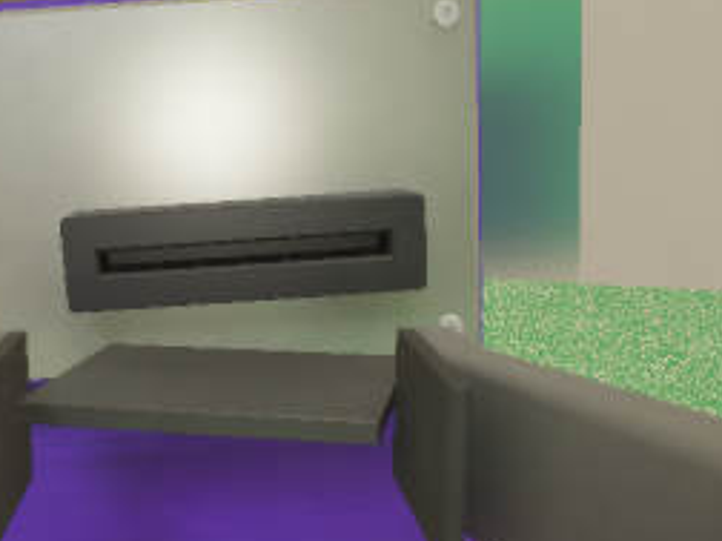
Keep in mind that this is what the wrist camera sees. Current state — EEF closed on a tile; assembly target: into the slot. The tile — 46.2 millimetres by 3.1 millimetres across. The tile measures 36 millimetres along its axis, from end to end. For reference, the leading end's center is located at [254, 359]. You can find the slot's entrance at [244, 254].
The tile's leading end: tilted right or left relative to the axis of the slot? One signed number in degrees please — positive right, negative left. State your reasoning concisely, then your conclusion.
Leading end at [254, 359]
30 mm back along its center line: [204, 409]
If it were straight, that would be at [262, 404]
The difference has a component of 57.9 px left
At about 7.81 px/mm, that's 57.9 / 7.81 = 7.4 mm
Its rear end leans asin(7.4 / 30) = 14° that way, so its leading end points right
So: 14
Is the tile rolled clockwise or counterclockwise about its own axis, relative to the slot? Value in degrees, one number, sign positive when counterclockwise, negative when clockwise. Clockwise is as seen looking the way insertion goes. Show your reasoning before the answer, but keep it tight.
Across its leading end, its midline runs from [110, 352] to [406, 365]
Matched to the slot, that would run from [111, 361] to [407, 357]
So it's rolled about 3° clockwise
So: -3
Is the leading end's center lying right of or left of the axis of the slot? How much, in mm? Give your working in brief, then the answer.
Leading end at [254, 359], slot at [244, 254]
Gap along the axis ≈ 13.8 mm
Pushed straight in, it lands at [251, 342]
Its miss has a component of 7.3 px right
Scale that way ≈ 6.16 px/mm
Offset = 7.3 / 6.16 = 1.2 mm
So: Right, 1.2 mm
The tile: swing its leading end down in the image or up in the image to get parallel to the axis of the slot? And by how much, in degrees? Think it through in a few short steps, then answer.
Leading end at [254, 359]
30 mm back along its center line: [204, 409]
If it were straight, that would be at [262, 404]
The difference has a component of 7.0 px down in the image
At about 7.58 px/mm, that's 7.0 / 7.58 = 0.9 mm
Its rear end leans asin(0.9 / 30) = 2° that way, so its leading end points up in the image
So: Down, 2°
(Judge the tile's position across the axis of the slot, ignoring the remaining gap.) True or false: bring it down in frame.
False
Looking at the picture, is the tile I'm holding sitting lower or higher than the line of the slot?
lower
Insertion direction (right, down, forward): [0.00, -0.25, 0.97]
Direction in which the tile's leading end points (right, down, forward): [0.25, -0.27, 0.93]
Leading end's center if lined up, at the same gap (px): [247, 264]
